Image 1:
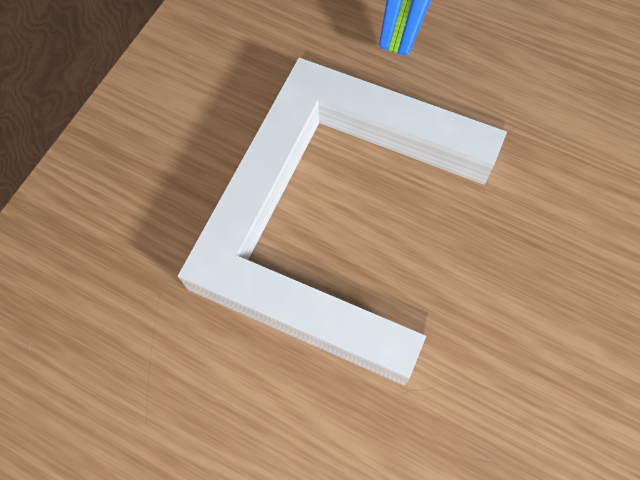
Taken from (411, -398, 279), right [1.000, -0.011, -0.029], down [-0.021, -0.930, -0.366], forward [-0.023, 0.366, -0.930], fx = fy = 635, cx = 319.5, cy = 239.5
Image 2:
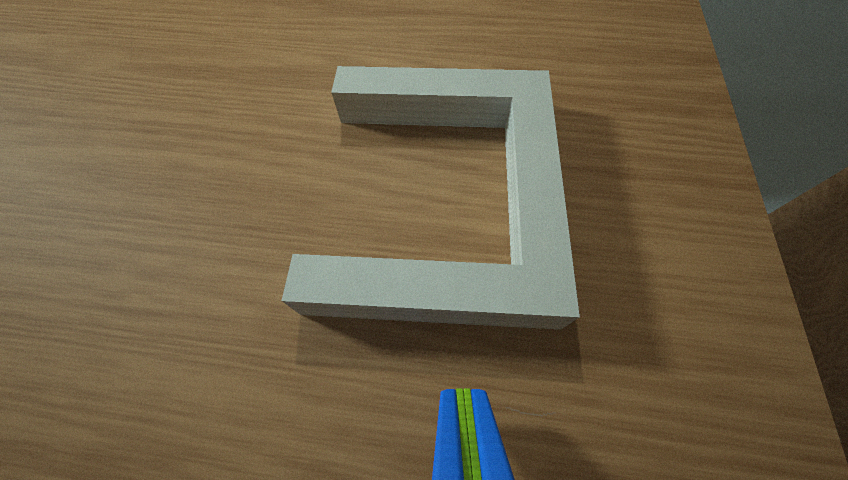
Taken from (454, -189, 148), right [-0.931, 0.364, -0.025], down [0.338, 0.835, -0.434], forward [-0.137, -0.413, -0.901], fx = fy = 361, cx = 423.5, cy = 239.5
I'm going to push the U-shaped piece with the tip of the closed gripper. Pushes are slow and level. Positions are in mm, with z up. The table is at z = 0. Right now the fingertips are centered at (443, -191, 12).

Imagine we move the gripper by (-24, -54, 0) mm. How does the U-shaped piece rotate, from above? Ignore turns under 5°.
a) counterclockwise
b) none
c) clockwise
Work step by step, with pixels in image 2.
The push goes from (462, 395) to (464, 241).
In image 2, it goes mostly up.
The center of mass is at (463, 182).
The push's line passes through the center of mass.
Pushing up, through the center of mass, slides it with almost no turn.
Answer: b
